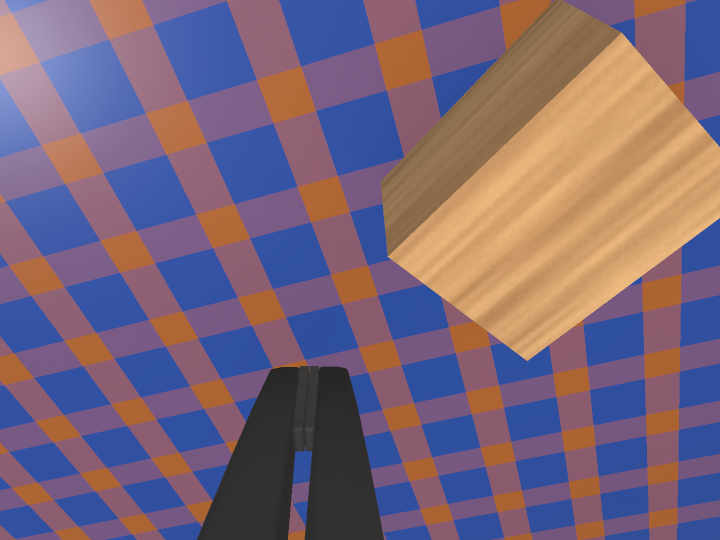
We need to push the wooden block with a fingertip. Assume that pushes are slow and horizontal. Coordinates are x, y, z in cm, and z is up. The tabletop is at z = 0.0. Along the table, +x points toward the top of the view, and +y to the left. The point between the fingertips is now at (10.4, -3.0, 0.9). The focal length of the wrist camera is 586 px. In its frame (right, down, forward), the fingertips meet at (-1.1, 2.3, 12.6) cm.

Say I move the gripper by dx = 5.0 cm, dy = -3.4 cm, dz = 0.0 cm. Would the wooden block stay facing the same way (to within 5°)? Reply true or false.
false
